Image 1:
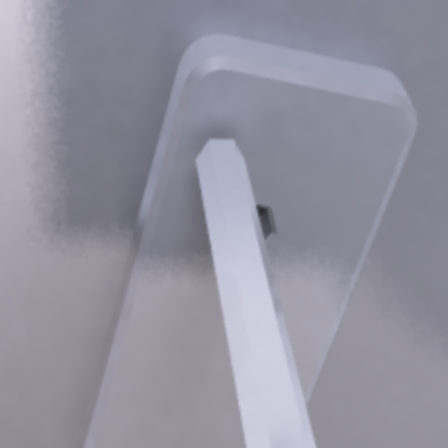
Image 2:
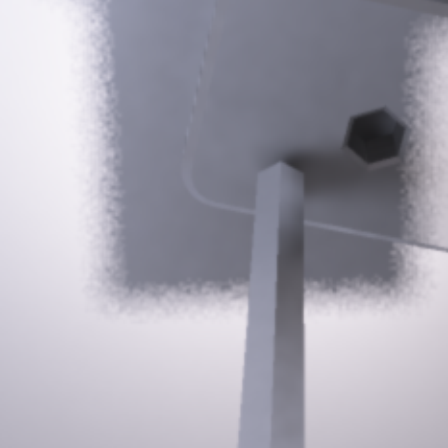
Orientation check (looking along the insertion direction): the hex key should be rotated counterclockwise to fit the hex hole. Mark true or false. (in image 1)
False

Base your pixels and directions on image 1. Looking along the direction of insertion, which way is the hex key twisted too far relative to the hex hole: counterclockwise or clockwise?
counterclockwise

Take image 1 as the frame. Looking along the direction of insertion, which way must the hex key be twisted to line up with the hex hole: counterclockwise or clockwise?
clockwise

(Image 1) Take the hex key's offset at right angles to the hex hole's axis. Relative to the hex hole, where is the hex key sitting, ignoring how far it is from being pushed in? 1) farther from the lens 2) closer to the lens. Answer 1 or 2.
2

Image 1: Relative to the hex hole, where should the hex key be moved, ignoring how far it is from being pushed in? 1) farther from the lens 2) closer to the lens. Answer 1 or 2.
1

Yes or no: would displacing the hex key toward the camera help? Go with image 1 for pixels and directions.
No

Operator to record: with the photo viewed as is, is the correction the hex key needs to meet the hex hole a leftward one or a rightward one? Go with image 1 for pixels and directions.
Rightward

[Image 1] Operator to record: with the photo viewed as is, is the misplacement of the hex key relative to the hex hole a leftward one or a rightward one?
Leftward
